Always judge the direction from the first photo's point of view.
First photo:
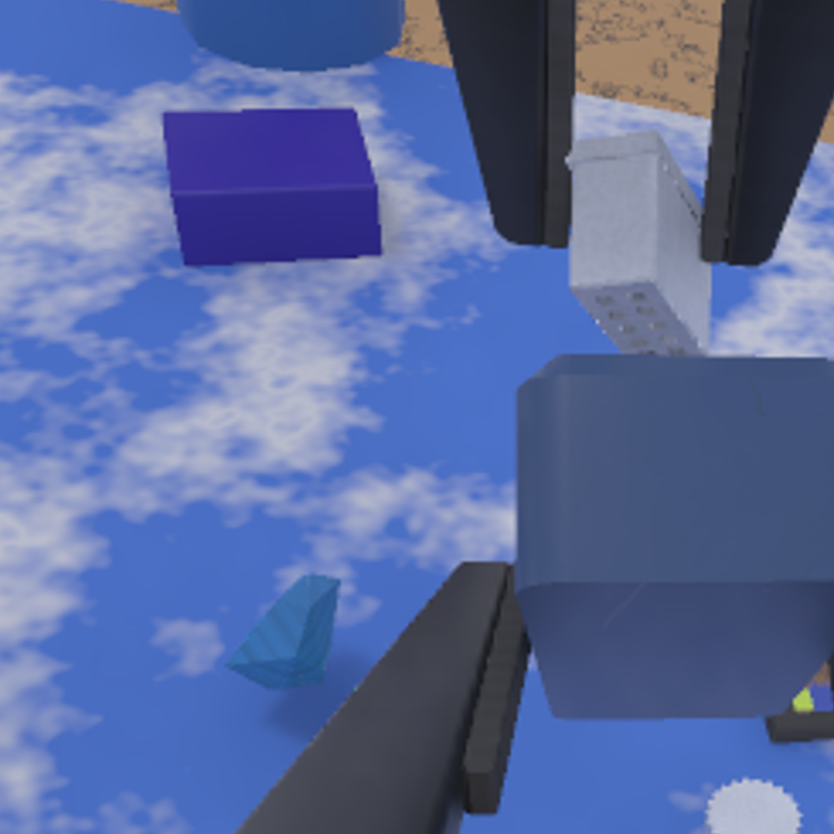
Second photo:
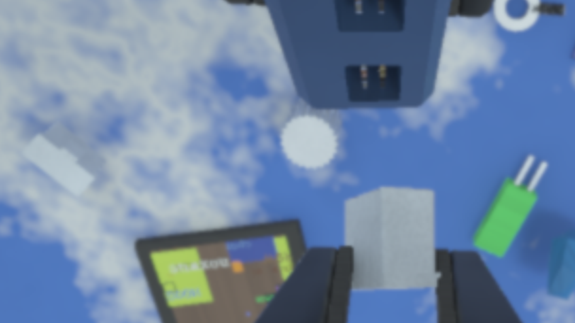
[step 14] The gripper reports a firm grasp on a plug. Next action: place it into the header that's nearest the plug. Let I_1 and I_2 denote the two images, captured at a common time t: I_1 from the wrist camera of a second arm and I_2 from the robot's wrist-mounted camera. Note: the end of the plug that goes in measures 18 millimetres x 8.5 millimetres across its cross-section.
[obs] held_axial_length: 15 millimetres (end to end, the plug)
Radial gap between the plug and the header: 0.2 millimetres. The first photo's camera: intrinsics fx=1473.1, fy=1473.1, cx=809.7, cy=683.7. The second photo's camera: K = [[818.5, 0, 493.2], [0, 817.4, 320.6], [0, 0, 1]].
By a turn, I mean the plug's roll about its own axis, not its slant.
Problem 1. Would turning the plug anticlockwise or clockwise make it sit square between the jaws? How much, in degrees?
22° clockwise

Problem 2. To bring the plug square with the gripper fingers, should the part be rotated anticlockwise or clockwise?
Clockwise
